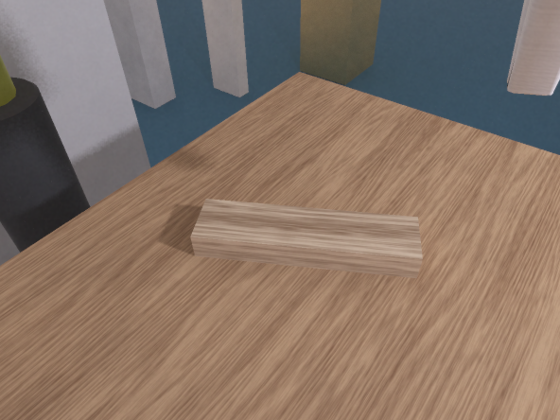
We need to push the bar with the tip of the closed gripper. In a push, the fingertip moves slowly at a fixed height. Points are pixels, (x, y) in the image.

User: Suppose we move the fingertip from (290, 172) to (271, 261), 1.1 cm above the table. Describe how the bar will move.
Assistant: It slides, and turns counterclockwise by about 40° (seen from above).
